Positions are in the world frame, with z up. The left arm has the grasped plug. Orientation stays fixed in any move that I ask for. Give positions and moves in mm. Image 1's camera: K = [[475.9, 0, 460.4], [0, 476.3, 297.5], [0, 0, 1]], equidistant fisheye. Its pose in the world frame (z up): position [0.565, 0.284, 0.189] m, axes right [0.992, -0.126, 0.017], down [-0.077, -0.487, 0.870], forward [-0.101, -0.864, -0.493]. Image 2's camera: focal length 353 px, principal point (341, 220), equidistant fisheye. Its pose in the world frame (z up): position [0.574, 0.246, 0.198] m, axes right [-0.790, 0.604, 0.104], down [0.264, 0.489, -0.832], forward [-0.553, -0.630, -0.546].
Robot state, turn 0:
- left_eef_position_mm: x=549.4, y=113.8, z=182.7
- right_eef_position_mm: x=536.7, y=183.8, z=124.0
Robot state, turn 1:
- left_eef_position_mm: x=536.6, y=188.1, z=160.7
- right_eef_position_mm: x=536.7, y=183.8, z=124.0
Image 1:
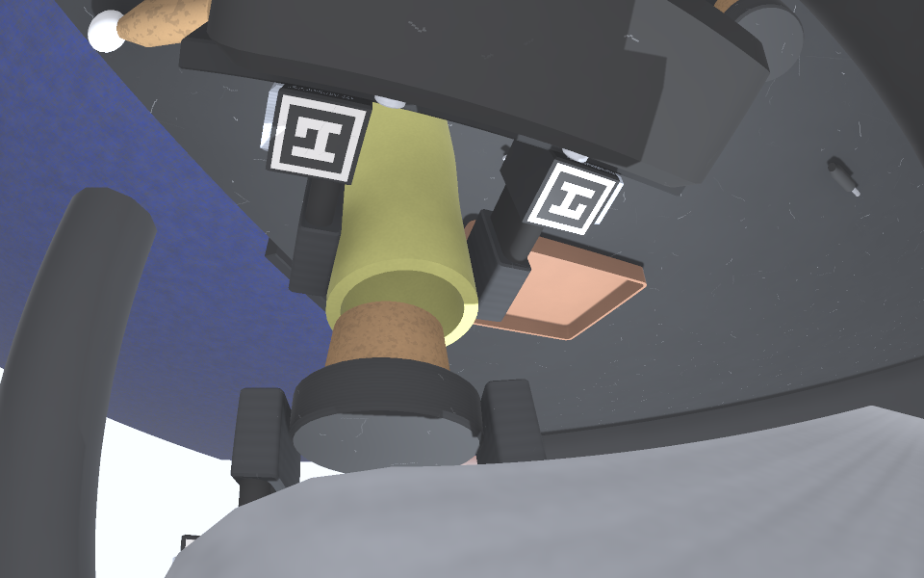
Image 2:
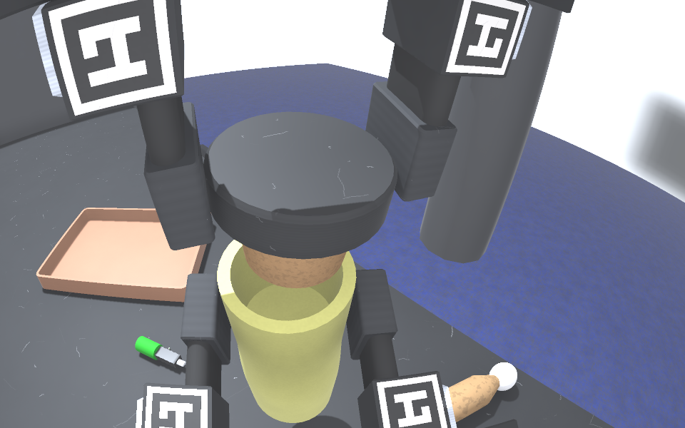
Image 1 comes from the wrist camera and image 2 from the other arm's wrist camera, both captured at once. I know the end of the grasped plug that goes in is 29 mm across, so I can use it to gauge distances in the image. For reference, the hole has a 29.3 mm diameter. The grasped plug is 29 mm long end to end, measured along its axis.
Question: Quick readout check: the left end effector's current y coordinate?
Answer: 188.1 mm
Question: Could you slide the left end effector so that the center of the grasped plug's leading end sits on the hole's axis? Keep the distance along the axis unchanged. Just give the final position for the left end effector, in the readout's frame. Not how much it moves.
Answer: x=541.0, y=191.4, z=159.5
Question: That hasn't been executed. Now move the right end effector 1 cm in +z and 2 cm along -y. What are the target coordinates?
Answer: x=536.7, y=163.8, z=134.0
